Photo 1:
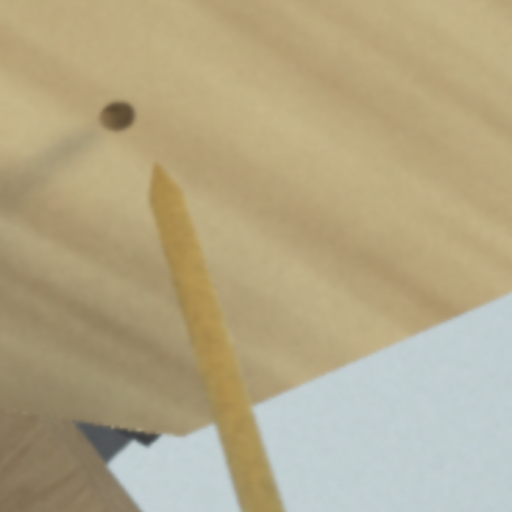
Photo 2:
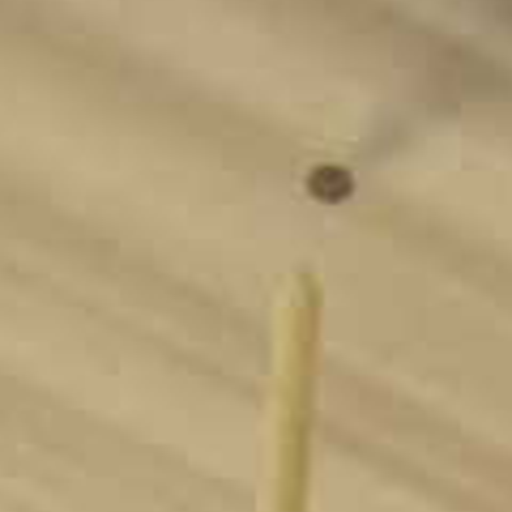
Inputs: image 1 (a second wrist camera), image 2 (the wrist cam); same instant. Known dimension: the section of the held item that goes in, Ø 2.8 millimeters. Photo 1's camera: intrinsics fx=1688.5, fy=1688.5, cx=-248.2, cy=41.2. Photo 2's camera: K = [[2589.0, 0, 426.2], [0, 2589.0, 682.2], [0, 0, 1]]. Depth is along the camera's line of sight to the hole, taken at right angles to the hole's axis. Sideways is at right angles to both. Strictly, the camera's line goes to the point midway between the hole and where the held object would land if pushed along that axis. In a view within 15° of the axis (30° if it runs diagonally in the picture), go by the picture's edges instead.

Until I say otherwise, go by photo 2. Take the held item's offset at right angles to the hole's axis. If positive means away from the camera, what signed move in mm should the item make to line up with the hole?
-1 mm
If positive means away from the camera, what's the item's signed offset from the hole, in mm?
+1 mm
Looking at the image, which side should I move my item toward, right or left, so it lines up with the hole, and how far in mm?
Right, 1 mm
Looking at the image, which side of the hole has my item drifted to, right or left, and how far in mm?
Left, 1 mm
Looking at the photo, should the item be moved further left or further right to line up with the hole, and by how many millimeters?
Further right, 1 mm
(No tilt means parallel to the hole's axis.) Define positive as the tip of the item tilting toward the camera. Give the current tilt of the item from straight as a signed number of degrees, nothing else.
-4
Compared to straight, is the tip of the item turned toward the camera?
No
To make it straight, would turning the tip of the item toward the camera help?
Yes
